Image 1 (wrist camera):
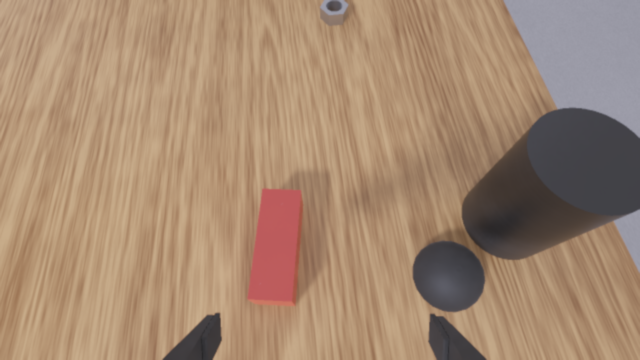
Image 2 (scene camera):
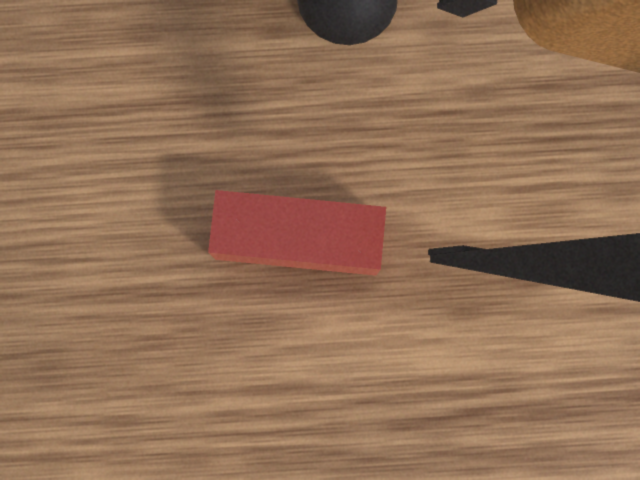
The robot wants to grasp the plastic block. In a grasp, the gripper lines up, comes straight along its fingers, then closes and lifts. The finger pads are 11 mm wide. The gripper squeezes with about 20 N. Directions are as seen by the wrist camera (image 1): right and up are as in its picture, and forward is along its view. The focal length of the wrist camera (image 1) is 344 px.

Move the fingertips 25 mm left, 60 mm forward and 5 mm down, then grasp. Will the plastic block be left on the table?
No

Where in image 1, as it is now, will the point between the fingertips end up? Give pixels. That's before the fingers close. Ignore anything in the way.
(273, 286)

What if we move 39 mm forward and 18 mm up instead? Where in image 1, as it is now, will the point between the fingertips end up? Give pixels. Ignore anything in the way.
(323, 249)

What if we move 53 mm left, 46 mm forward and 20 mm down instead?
(211, 327)

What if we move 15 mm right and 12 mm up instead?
(369, 290)

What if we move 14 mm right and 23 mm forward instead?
(358, 302)
